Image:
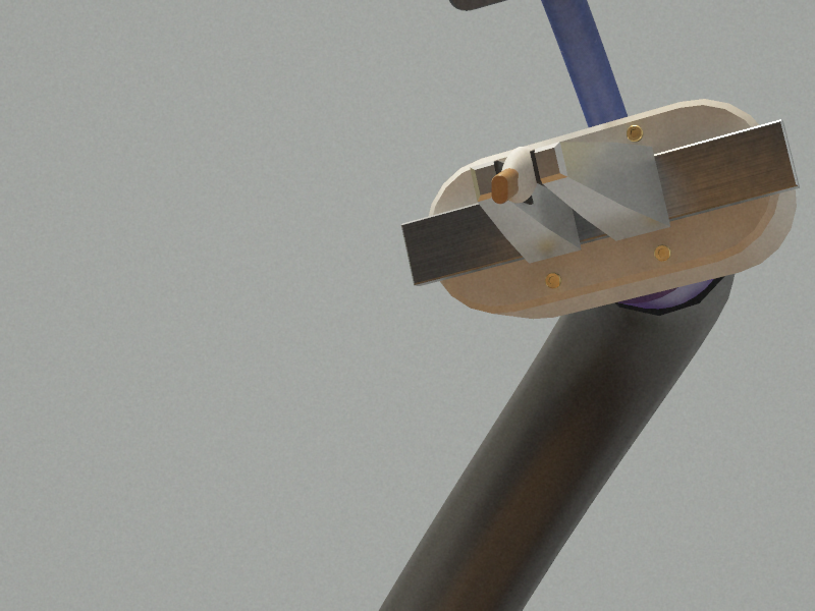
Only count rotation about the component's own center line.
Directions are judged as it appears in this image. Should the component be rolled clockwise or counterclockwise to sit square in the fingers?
counterclockwise
